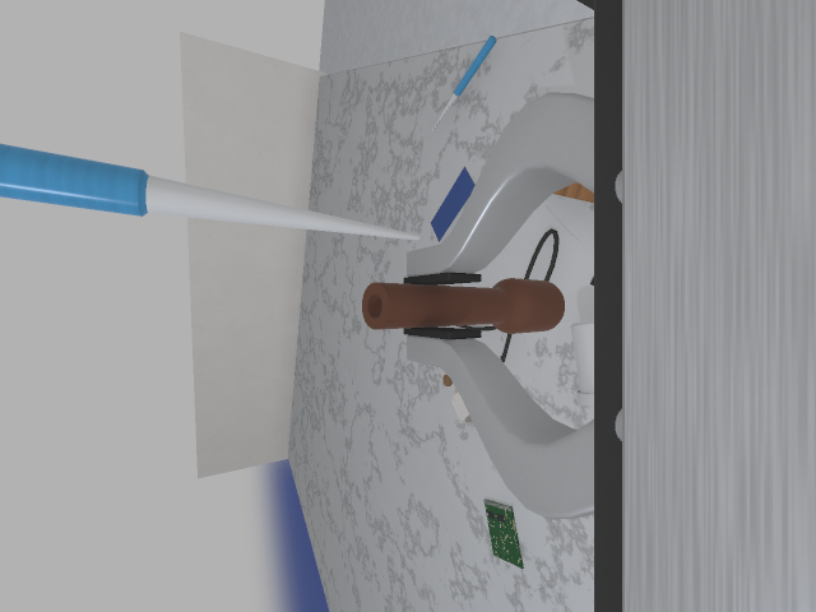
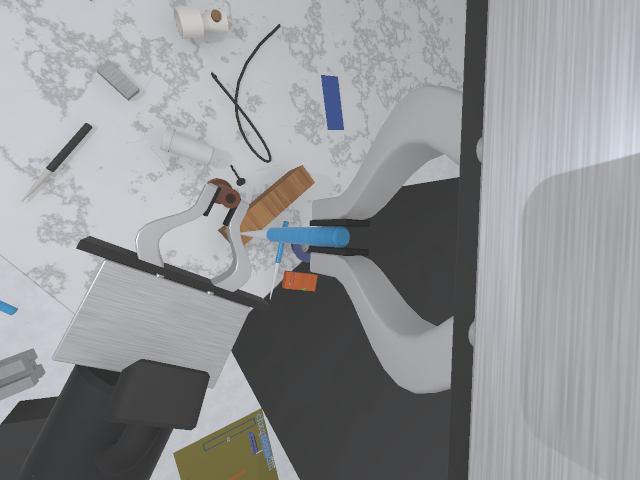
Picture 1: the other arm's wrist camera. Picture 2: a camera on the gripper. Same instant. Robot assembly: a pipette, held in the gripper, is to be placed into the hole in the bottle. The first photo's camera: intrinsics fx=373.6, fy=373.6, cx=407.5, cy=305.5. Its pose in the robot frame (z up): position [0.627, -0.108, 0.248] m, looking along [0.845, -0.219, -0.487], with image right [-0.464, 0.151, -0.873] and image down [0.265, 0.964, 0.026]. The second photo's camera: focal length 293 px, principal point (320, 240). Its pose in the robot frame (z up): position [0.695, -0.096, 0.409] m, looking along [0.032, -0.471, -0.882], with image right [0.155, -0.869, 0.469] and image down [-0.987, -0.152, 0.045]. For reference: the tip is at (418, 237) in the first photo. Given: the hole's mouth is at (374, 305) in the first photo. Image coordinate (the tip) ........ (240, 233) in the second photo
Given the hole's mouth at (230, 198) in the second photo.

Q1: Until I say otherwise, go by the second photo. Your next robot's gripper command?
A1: Swing the pipette's tail end 10° to the left and 10° toward the bottom of the picture, pivoting on its tip. Shift the pipette 0.0045 m to the left and 0.0245 m toward the top of the picture. Then push it straight in.
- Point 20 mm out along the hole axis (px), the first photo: (307, 305)
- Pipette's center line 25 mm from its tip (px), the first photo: (313, 220)
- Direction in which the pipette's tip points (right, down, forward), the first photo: [0.90, 0.06, 0.44]
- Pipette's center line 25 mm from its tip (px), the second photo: (253, 234)
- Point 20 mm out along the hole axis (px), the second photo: (235, 201)
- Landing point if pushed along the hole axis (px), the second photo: (239, 233)
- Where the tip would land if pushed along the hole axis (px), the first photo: (419, 237)
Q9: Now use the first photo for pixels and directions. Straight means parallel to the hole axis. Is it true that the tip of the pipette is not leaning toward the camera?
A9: No
